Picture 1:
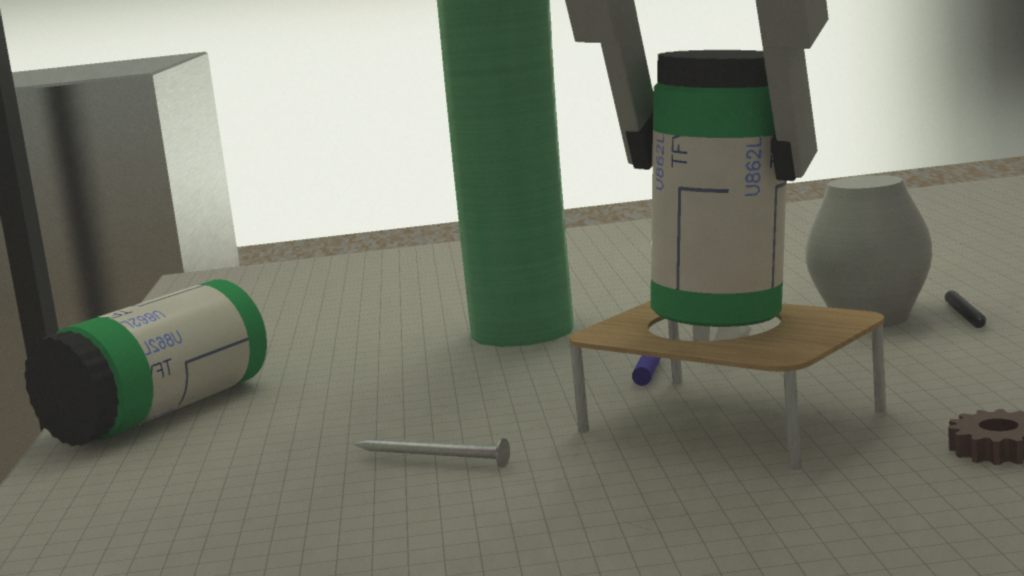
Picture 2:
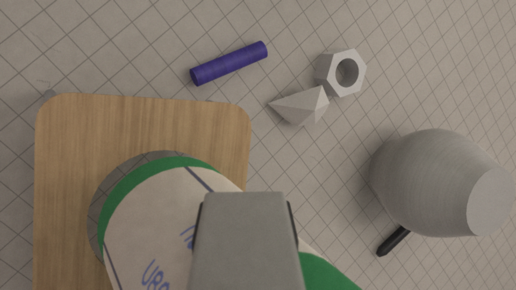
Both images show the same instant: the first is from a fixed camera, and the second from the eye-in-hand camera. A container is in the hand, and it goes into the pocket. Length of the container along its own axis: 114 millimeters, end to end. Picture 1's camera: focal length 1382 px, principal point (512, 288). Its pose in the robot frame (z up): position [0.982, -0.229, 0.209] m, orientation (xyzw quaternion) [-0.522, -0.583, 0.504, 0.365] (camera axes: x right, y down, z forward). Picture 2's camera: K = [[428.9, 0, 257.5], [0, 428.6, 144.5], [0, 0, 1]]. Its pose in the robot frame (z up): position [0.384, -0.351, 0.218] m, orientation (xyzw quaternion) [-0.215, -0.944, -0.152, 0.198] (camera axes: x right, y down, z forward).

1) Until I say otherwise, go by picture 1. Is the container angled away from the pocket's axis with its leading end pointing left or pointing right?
left
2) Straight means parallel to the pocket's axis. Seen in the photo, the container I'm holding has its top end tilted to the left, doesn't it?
No
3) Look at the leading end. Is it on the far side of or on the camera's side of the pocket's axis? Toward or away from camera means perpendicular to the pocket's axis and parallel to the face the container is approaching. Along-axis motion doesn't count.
far side
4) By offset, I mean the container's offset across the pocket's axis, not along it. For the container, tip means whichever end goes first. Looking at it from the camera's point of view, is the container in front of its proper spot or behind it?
behind
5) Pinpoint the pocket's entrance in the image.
(714, 322)
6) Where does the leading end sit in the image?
(715, 310)
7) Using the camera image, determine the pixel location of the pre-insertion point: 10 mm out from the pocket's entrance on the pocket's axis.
(712, 300)
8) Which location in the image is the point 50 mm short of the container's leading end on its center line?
(718, 201)
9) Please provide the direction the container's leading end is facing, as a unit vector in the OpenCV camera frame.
[0.01, 0.97, 0.24]
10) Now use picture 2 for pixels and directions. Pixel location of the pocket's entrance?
(161, 217)
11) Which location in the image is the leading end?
(169, 220)
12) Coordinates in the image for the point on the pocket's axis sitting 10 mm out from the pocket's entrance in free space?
(166, 226)
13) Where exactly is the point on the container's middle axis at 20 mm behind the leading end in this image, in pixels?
(184, 242)
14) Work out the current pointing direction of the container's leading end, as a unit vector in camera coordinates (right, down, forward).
[-0.48, -0.28, 0.83]
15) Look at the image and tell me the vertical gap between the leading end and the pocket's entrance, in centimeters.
0.5 cm
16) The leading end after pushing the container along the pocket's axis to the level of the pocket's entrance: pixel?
(166, 216)
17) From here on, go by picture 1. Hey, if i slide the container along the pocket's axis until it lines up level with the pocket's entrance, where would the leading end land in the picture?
(716, 320)
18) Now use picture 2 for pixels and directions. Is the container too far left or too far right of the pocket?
right
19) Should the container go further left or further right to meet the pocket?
left
